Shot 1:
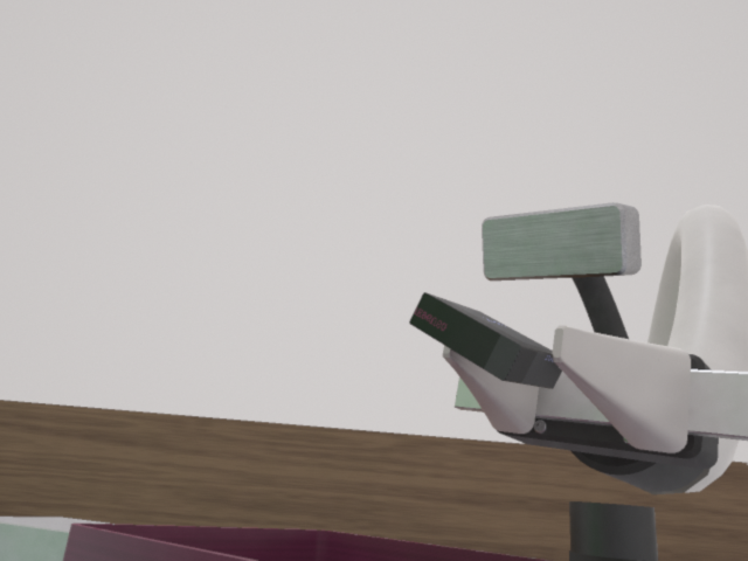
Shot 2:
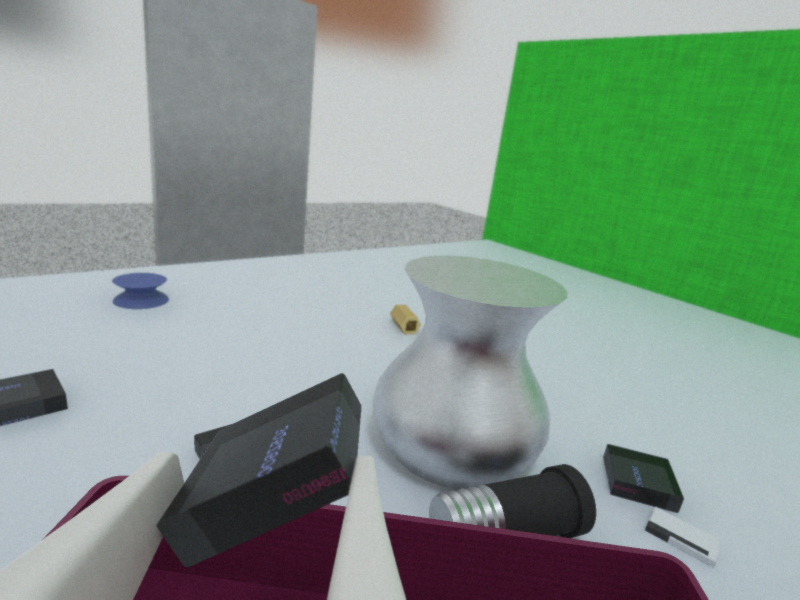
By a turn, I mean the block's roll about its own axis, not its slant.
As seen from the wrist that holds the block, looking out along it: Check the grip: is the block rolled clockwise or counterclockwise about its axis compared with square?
Counterclockwise
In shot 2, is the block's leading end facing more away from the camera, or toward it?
Away
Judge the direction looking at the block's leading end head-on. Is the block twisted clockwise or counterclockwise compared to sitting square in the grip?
Clockwise
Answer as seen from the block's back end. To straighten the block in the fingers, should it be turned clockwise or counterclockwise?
Clockwise
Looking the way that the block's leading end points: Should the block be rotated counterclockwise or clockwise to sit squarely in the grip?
Clockwise
